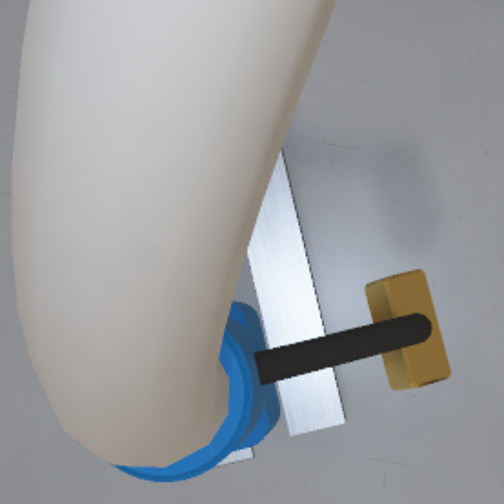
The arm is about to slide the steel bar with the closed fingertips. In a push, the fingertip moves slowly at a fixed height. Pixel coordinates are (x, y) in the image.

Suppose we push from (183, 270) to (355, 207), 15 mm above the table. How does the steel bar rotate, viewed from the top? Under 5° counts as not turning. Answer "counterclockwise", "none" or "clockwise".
clockwise
